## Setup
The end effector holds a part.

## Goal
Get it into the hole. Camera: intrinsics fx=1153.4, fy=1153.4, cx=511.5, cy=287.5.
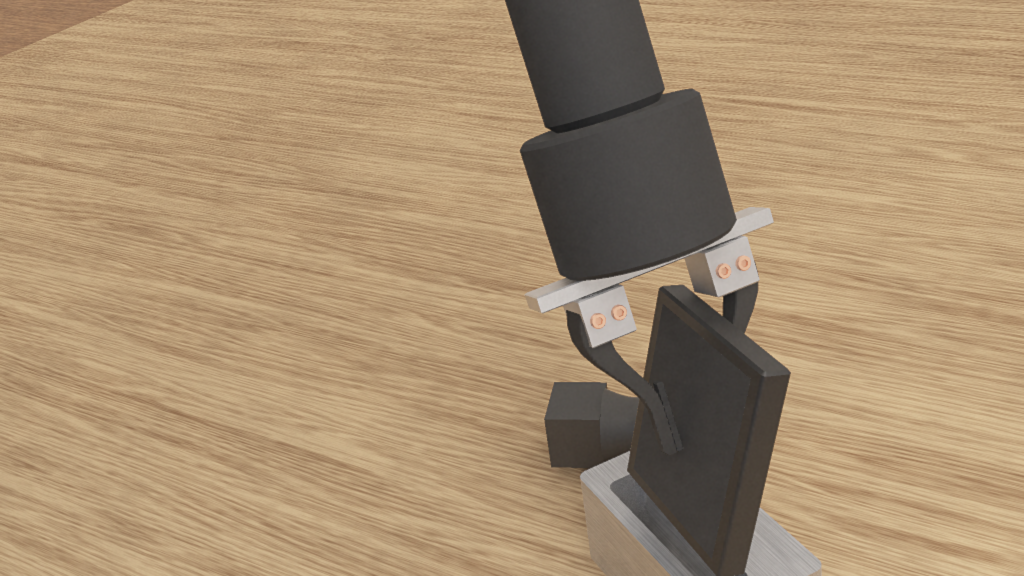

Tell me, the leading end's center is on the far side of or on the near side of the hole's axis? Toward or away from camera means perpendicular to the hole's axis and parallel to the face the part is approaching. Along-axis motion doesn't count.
Near side

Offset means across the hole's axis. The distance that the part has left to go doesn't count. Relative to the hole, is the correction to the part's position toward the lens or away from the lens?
Away from the lens

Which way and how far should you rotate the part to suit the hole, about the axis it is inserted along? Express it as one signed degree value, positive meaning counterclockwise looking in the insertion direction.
+4.9°

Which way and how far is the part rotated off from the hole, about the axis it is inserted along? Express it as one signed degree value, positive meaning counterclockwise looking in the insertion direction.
-4.9°

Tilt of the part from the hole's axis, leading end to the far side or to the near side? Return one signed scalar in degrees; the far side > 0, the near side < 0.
-8.4

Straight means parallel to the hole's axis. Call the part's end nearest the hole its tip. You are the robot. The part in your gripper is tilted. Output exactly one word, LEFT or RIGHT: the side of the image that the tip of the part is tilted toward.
LEFT

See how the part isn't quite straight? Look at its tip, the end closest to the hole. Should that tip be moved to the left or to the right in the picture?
Right

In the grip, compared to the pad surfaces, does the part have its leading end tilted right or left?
Left

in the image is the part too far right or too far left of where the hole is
too far right

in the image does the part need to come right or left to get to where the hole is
left

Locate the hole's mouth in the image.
(674, 529)

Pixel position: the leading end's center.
(681, 520)

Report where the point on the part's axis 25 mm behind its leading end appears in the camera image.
(693, 462)

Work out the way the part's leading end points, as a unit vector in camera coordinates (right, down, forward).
[-0.11, 0.91, 0.39]

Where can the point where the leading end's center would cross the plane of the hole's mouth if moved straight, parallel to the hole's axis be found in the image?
(683, 544)

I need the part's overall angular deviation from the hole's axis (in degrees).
15.6
